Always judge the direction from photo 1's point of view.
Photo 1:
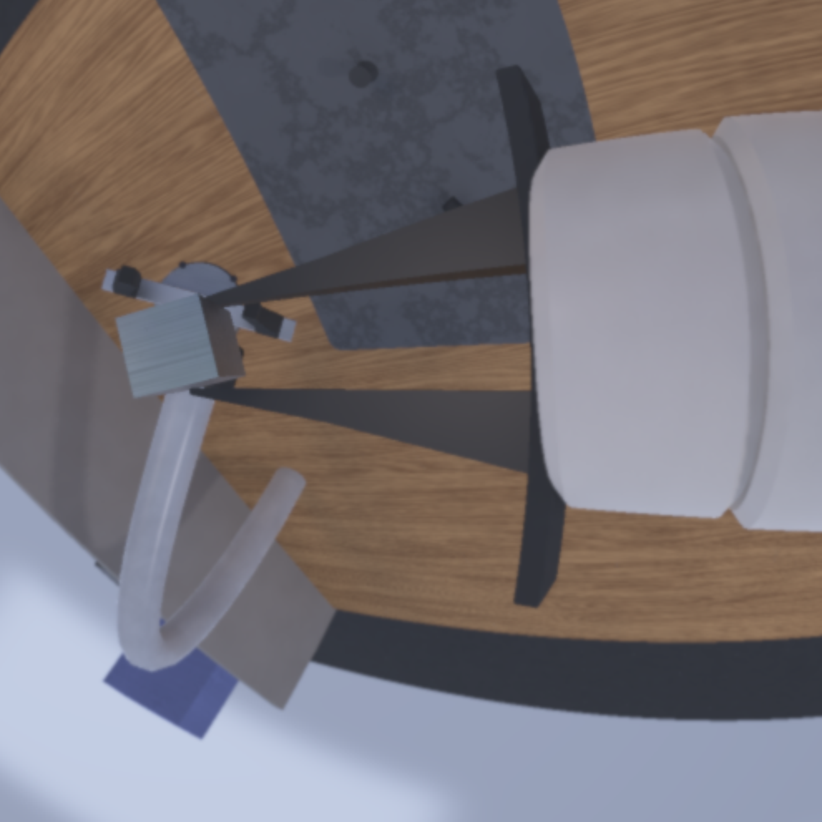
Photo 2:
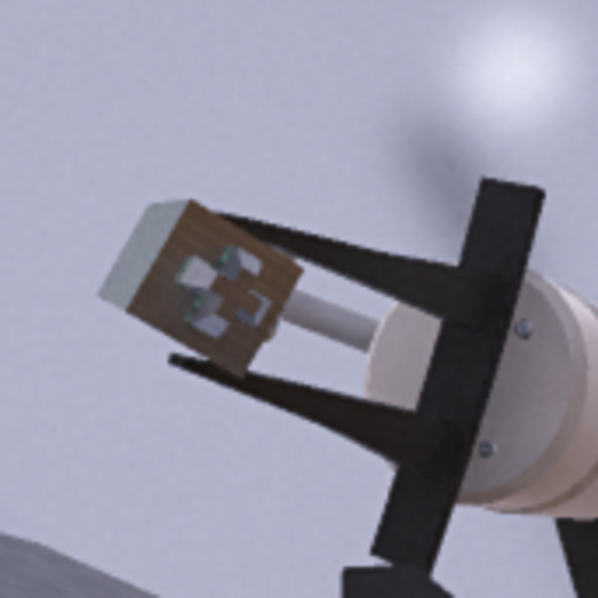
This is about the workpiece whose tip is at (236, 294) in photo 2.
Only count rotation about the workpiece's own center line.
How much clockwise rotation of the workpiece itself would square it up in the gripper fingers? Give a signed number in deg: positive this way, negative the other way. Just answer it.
13.7
